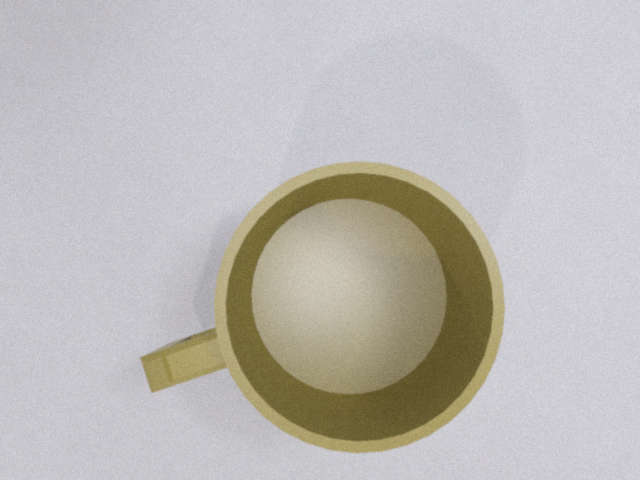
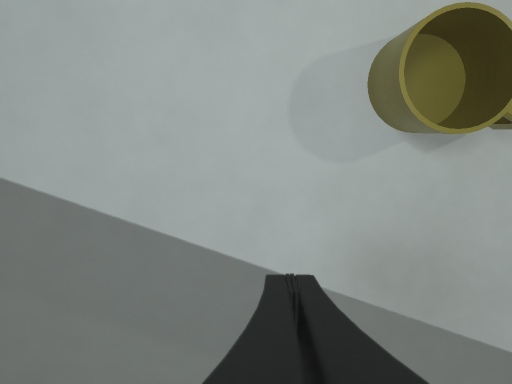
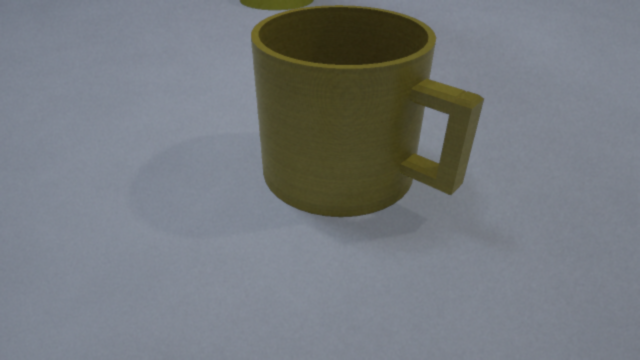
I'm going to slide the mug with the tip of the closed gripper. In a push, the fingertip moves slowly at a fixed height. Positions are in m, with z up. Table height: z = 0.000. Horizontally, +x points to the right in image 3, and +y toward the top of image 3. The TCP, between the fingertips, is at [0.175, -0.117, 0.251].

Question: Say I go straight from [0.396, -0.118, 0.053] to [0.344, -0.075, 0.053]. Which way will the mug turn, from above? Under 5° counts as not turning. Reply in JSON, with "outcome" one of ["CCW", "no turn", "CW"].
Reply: {"outcome": "no turn"}
